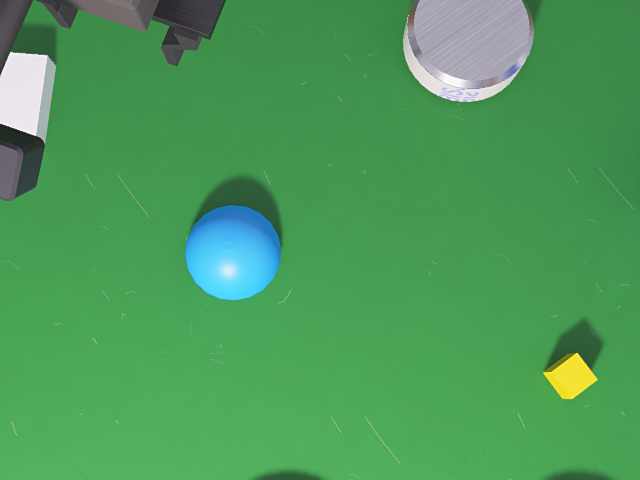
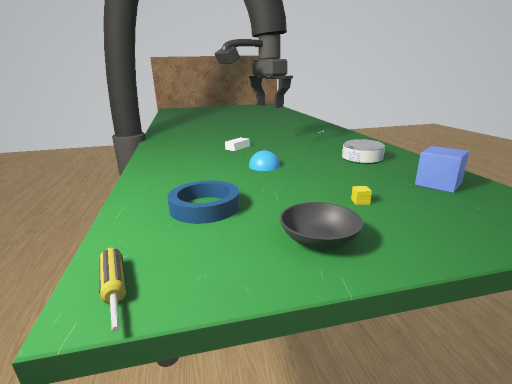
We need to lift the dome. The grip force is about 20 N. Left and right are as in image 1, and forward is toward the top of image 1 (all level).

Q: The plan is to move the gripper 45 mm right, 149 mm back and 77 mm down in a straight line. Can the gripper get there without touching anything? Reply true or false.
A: true
